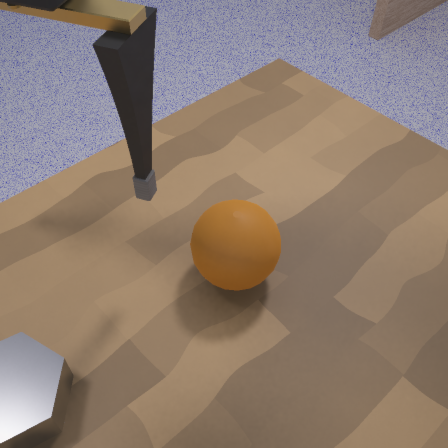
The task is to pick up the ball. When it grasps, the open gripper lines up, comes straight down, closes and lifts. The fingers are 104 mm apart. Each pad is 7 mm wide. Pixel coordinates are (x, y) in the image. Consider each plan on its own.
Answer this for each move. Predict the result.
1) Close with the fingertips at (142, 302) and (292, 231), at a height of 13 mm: It's held firmly, and lifts cleanly.
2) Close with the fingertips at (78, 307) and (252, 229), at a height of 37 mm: A finger hits the ball on the way in.
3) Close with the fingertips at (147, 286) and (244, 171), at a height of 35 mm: It slips out as the fingers close.
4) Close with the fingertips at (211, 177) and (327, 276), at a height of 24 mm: A finger catches its edge, and pushes it aside.
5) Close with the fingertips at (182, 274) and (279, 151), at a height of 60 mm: The fingers miss it, and close on air.
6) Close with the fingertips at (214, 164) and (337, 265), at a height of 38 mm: It slips out as the fingers close.
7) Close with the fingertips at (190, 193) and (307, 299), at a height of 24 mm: It's held firmly, and lifts cleanly.
